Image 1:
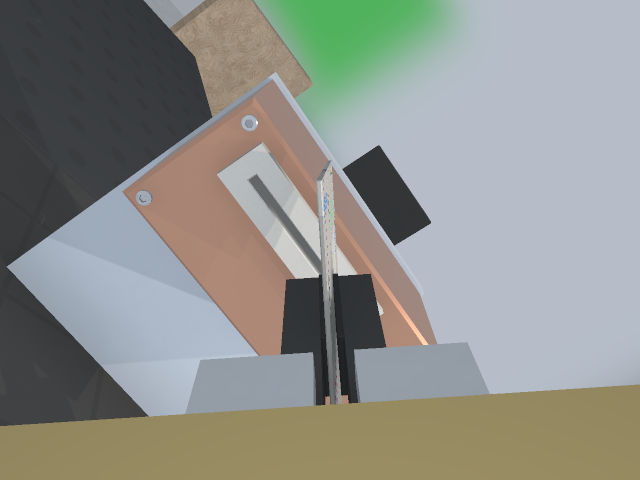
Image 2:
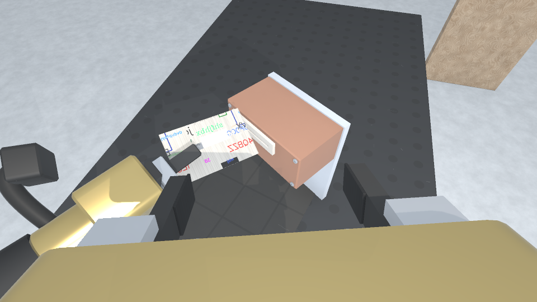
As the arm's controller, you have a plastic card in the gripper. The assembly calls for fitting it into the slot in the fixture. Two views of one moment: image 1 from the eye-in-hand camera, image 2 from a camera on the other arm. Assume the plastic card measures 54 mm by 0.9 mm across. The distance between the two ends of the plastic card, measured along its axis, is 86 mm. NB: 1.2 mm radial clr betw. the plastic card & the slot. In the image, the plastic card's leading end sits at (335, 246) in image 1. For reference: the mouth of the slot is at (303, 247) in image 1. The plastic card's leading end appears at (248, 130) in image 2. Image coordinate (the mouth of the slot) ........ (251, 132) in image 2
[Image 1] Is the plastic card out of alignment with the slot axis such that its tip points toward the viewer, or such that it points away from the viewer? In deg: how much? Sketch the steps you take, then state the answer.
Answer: If it were straight, the plastic card would be seen about 21° from end-on
It's seen about 11° from end-on
Its back end leans 21 - 11 = 10° toward the viewer, so its tip points away from the viewer
So: 10 degrees away
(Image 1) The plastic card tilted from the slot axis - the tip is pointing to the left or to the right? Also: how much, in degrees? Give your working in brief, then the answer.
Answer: Tip at (335, 246)
50 mm back along its center line: (332, 288)
If it were straight, that would be at (338, 326)
The difference has a component of 7.1 px to the left
At about 4.39 px/mm, that's 7.1 / 4.39 = 1.6 mm
Its back end leans asin(1.6 / 50) = 2° that way, so its tip points to the right
So: 2 degrees right
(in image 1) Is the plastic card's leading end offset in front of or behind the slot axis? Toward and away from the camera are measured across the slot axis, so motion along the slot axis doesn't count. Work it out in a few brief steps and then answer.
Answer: Image 1: tip at (335, 246), slot at (303, 247)
Image 2: tip at (248, 130), slot at (251, 132)
Let g be the gap along the axis, d the offset away from image 1's camera, and s the offset to the right in image 1
s ≈ 10.0 mm
In image 1 it looks -1.1 mm out along the axis: 0.37 g + 0.93 d - 0.07 s = -1.1
In image 2 it looks 2.0 mm out along the axis: 0.91 g - 0.41 s = 2.0
Solving: g = 6.7 mm, d = -3.1 mm
So: In front
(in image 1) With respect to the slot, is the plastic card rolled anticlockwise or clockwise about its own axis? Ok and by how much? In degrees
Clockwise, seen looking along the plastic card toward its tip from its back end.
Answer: 30 degrees clockwise
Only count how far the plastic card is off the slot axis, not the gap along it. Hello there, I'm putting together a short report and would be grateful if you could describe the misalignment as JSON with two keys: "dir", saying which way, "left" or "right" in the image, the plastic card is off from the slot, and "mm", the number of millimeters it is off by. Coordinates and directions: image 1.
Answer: {"dir": "right", "mm": 10.0}
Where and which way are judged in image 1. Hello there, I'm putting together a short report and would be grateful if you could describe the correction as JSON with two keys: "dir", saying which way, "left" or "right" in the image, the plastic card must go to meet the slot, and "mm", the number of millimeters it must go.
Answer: {"dir": "left", "mm": 10.0}
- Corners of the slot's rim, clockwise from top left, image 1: (248, 180), (256, 174), (355, 308), (347, 313)
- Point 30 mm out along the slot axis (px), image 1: (299, 286)
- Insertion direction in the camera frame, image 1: [0.01, -0.35, 0.94]
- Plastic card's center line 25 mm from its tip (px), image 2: (227, 138)
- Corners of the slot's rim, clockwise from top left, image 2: (235, 117), (268, 145), (268, 147), (235, 119)
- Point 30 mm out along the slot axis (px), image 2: (229, 145)
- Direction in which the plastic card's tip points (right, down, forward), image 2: [0.85, -0.36, 0.38]
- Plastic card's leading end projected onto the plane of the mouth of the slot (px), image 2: (252, 127)
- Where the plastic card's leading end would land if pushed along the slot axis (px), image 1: (334, 239)
